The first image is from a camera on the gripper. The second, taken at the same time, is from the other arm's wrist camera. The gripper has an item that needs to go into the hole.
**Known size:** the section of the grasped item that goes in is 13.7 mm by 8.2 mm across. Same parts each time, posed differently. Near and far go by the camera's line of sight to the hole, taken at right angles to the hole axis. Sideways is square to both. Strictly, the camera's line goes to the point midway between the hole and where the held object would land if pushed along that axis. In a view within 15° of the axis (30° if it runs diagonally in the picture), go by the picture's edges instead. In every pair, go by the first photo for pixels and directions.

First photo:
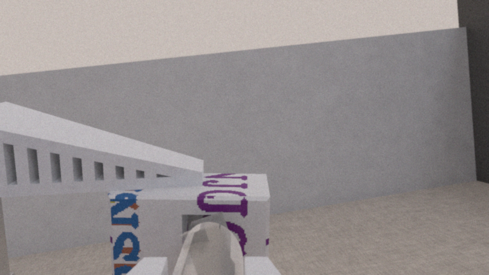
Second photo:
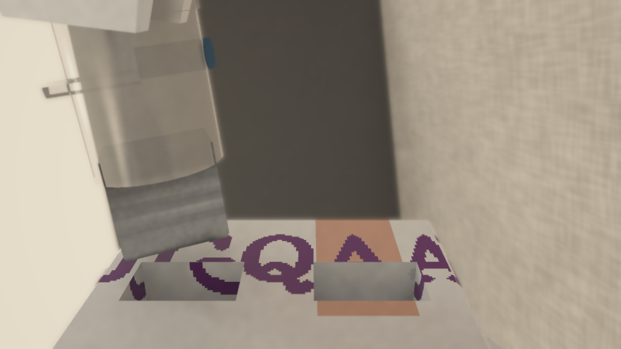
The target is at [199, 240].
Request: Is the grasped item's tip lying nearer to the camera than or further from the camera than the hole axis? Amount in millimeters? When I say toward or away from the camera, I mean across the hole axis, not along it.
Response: 2.8 mm nearer
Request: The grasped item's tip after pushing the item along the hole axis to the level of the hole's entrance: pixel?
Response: [216, 233]
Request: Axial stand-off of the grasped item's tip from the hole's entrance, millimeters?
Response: 4.0 mm

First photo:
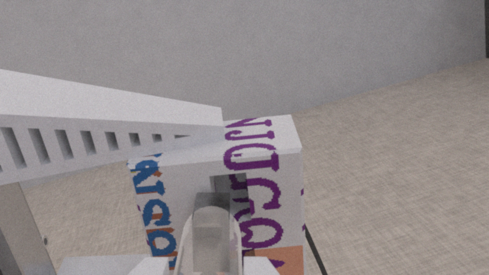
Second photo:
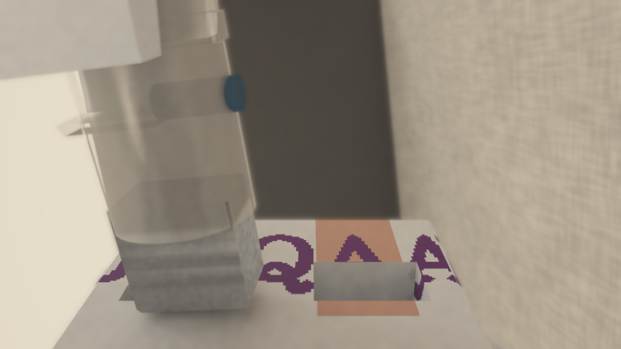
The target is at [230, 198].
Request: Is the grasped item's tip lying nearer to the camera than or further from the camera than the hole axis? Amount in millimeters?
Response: 4.2 mm further
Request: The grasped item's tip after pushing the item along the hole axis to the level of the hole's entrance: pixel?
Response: [214, 211]
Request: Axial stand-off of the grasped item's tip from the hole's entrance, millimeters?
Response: 1.6 mm

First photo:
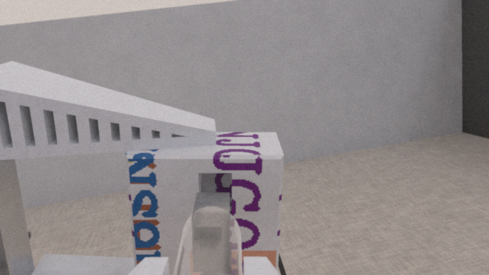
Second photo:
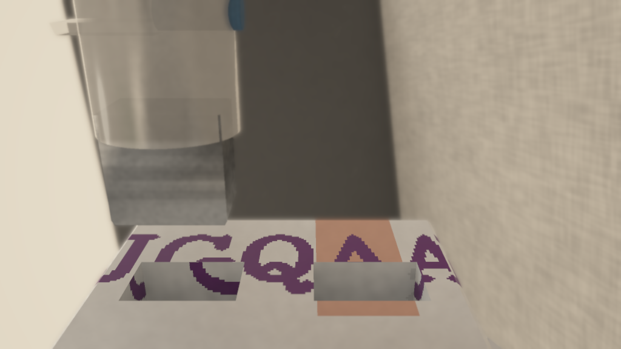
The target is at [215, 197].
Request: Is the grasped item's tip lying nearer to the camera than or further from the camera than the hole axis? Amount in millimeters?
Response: 0.0 mm
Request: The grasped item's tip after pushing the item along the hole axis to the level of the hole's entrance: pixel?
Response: [215, 197]
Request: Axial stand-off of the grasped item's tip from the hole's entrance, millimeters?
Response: 10.2 mm

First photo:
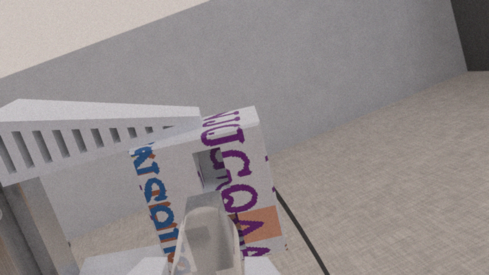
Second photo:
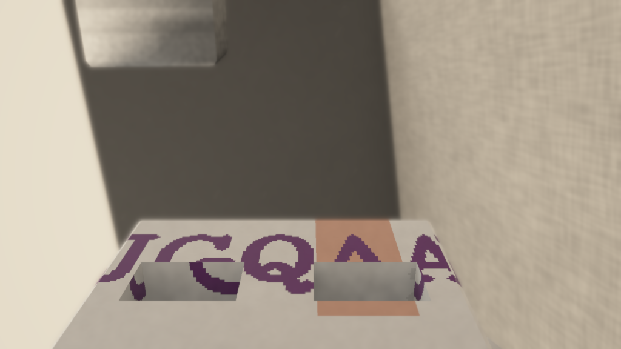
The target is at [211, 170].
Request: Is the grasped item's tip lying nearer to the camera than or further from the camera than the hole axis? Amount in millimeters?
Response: 0.1 mm nearer
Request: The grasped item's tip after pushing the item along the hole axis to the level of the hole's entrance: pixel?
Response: [212, 170]
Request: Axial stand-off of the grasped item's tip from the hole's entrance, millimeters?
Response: 28.9 mm

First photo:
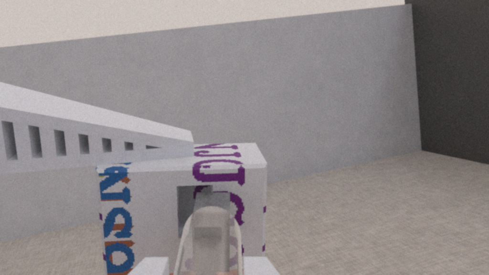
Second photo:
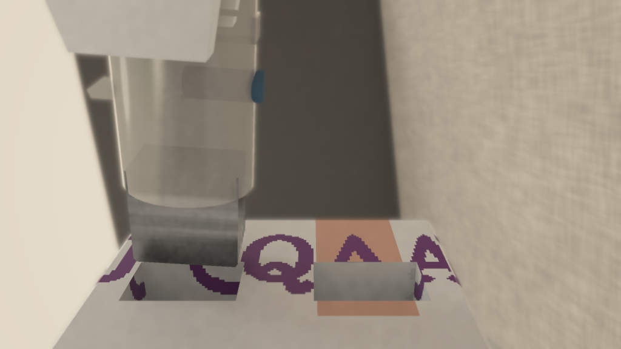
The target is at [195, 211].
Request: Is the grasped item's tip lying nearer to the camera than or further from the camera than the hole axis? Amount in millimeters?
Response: 0.3 mm further
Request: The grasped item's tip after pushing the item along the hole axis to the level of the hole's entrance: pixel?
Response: [213, 211]
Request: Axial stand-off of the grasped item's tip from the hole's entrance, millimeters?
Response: 2.4 mm

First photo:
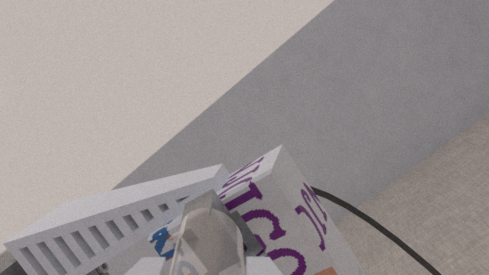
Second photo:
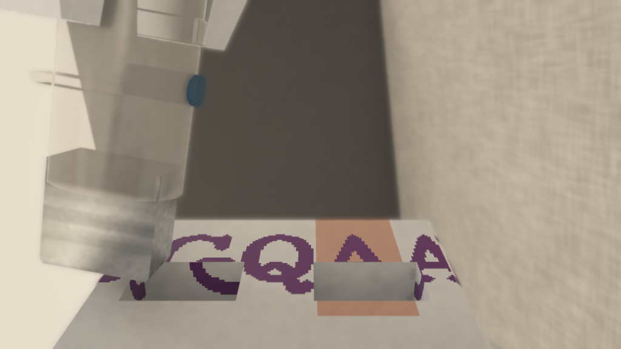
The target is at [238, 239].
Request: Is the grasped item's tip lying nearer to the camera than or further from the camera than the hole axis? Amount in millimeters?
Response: 4.8 mm nearer
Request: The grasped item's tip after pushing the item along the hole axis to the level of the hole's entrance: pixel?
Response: [217, 210]
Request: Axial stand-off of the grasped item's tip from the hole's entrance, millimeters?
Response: 3.0 mm
